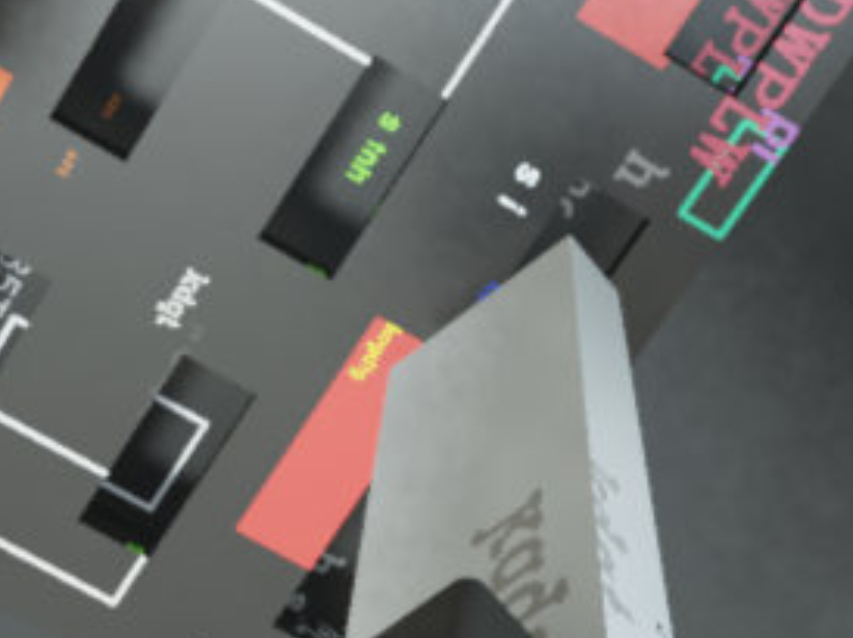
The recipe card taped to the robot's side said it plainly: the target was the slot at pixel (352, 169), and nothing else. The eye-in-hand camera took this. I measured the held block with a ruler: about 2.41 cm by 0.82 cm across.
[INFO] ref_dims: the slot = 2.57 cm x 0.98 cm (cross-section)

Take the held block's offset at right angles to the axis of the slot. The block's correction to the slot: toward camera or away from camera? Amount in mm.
Toward camera, 9.5 mm.
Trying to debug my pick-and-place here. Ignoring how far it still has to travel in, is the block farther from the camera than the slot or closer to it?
Farther
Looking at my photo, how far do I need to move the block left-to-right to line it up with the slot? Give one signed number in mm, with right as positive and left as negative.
-18.6 mm
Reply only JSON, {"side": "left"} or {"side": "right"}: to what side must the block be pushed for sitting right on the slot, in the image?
{"side": "left"}
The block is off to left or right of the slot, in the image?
Right
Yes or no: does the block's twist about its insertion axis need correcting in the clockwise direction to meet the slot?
No
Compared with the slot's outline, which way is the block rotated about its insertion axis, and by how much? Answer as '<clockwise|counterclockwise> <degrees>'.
clockwise 19
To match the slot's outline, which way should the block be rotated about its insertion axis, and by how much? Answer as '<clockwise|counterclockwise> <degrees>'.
counterclockwise 19
